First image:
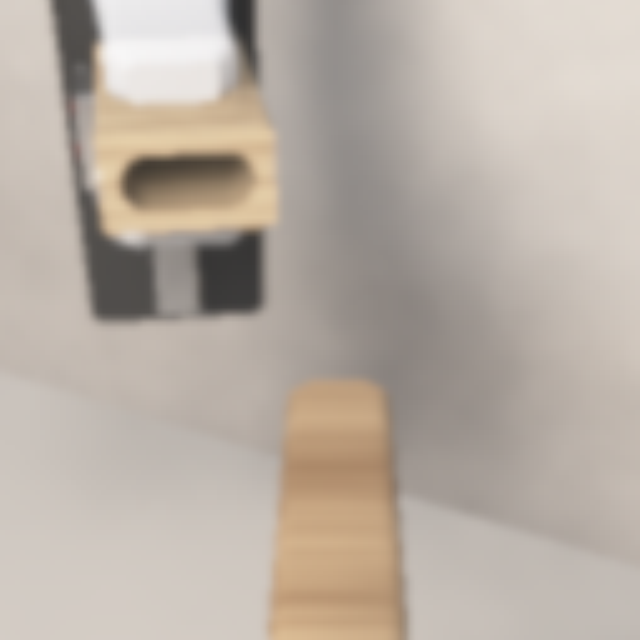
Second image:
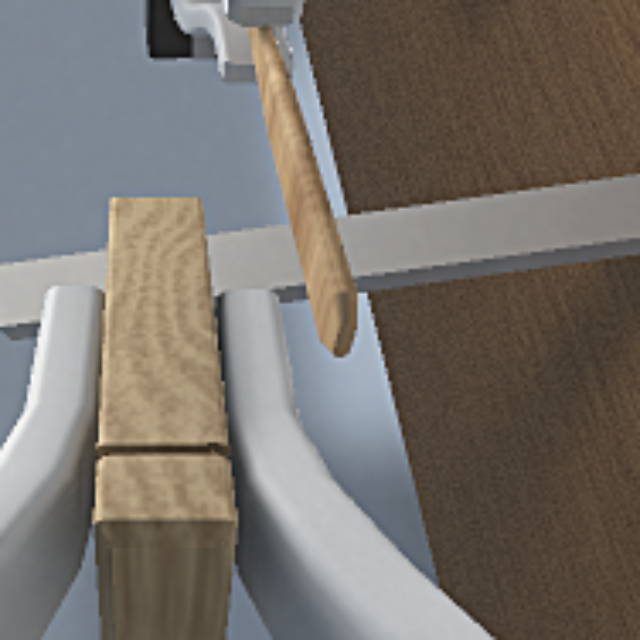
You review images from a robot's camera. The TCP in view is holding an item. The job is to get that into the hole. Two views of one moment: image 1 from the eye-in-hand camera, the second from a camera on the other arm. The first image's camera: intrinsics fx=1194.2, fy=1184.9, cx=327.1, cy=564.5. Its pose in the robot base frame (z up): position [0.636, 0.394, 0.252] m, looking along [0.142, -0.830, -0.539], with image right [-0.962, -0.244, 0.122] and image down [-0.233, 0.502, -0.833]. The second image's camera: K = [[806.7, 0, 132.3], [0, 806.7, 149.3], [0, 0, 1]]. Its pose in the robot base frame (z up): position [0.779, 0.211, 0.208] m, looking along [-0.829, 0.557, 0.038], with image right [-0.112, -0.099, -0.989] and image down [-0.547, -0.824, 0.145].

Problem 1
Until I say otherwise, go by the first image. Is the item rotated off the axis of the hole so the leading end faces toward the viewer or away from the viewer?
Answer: away
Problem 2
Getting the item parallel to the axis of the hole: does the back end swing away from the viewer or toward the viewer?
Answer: away
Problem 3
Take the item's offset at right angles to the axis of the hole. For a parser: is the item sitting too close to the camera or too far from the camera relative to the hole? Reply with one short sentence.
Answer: It is too far from the camera.
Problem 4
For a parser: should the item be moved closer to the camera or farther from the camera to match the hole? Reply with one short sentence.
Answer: It should be moved closer to the camera.
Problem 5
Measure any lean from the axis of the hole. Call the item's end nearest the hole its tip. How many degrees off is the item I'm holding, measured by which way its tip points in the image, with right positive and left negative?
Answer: 8.2°
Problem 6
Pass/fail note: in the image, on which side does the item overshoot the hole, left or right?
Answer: Right
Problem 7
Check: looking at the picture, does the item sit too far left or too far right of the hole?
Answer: Too far right
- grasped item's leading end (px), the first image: (338, 387)
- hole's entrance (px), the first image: (188, 182)
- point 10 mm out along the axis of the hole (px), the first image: (193, 213)
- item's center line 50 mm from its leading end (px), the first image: (338, 613)
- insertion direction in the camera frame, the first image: [-0.15, -0.60, 0.79]
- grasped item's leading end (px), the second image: (344, 341)
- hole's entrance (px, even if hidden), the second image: (156, 260)
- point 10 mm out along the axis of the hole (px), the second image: (155, 213)
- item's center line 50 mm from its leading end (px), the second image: (283, 120)
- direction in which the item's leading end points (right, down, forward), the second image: [0.04, 0.67, -0.74]
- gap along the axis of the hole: 2 mm
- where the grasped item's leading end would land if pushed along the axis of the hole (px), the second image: (348, 353)
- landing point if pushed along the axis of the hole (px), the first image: (336, 379)
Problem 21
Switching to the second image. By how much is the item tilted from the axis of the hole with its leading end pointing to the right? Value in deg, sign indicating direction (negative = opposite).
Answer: 0.9
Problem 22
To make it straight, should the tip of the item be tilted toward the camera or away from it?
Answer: The tip should be tilted 9.3° toward the camera.
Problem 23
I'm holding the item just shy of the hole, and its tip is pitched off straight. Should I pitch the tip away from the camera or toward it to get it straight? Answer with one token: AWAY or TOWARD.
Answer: TOWARD
